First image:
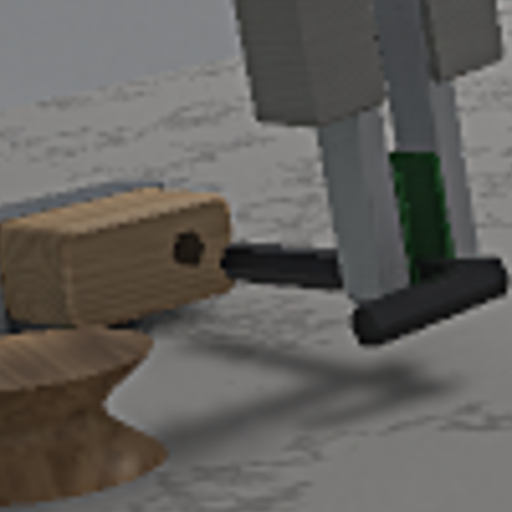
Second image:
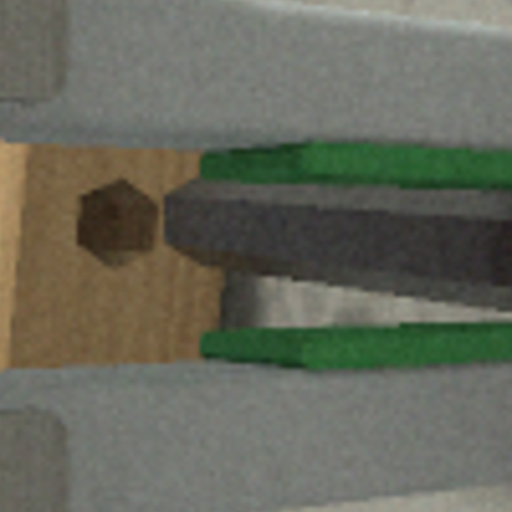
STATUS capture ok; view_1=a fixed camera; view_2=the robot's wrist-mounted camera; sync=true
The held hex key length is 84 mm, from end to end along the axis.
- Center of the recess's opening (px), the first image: (188, 250)
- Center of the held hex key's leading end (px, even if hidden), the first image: (234, 261)
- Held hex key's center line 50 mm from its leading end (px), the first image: (380, 273)
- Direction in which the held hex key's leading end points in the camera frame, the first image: [-0.60, -0.17, 0.78]
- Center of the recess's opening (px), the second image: (118, 224)
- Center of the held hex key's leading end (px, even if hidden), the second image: (201, 219)
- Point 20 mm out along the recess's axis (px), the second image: (210, 223)
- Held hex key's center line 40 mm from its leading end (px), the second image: (426, 241)
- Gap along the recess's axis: 15.1 mm
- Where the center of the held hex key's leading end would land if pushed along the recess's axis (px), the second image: (132, 219)
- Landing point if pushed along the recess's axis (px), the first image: (191, 255)

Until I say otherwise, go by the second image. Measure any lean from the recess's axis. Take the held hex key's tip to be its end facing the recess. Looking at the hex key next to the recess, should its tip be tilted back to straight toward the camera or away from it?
Its tip should be tilted back toward the camera.

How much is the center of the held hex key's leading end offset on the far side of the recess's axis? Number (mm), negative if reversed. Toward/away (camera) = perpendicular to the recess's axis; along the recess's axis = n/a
1.4

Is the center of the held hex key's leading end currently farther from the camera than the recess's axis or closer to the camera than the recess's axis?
Farther

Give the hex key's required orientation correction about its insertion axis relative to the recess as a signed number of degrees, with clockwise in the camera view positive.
5°

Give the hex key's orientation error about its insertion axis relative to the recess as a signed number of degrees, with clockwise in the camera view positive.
-5°

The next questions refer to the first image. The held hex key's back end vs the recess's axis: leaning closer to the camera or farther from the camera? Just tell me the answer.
Closer

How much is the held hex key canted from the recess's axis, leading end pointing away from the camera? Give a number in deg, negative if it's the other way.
3
